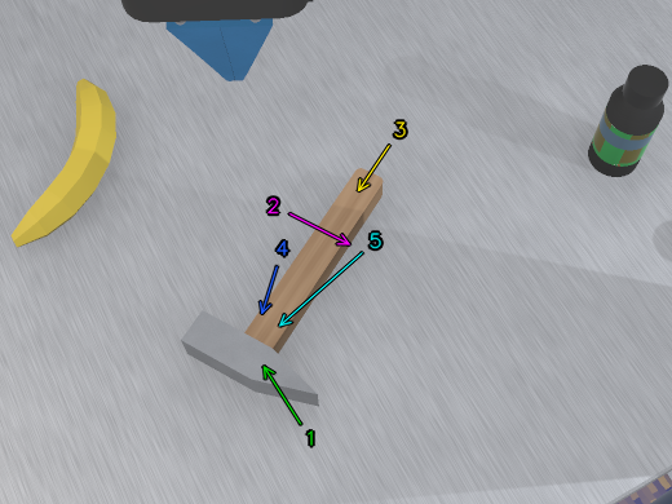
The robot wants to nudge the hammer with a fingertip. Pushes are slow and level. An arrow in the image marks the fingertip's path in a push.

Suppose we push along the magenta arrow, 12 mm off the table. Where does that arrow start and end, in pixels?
From [289, 213] to [348, 243]

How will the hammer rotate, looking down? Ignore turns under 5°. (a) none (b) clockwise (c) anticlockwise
b
